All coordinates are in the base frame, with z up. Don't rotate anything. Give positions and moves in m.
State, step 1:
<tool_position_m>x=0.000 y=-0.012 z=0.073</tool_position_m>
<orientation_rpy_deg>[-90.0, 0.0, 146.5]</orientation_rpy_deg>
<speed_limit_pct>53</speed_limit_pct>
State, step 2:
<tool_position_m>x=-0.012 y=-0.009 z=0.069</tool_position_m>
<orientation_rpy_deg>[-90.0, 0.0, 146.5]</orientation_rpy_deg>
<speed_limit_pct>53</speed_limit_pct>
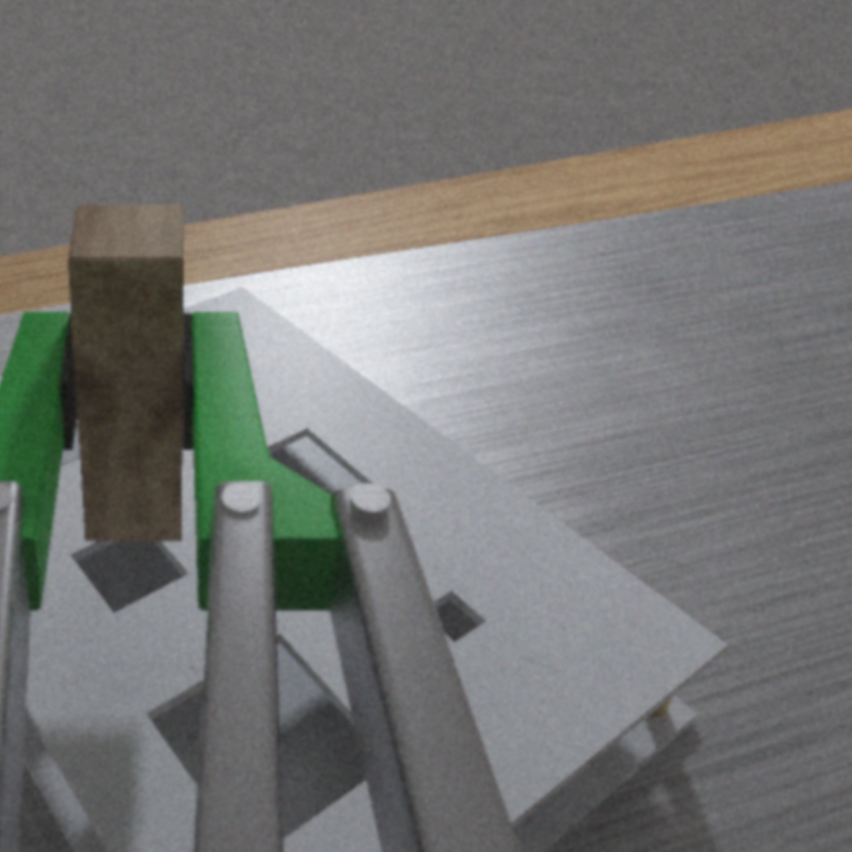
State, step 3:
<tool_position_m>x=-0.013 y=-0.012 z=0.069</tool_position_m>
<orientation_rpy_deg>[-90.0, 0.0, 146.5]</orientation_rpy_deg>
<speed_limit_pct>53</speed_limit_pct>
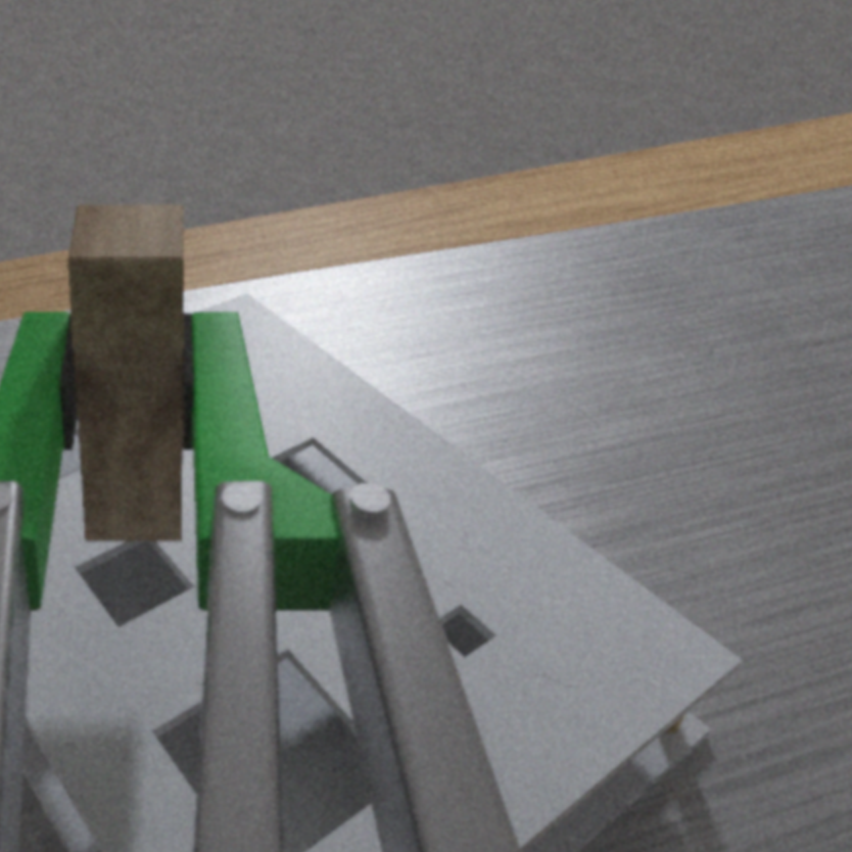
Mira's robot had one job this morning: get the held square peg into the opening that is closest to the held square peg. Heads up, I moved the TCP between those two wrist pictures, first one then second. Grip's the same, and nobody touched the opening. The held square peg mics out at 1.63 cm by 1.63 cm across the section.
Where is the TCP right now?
x=-0.013 y=-0.012 z=0.069
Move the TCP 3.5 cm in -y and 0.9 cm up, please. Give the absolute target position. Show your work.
Now at x=-0.013 y=-0.012 z=0.069
Move by x=0.000 y=-0.035 z=0.009
x: -0.013 + 0.000 = -0.013
y: -0.012 - 0.035 = -0.047
z: 0.069 + 0.009 = 0.078
=> x=-0.013 y=-0.047 z=0.078
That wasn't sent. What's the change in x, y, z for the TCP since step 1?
x=-0.013 y=0.000 z=-0.004
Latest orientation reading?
[-90.0, 0.0, 146.5]
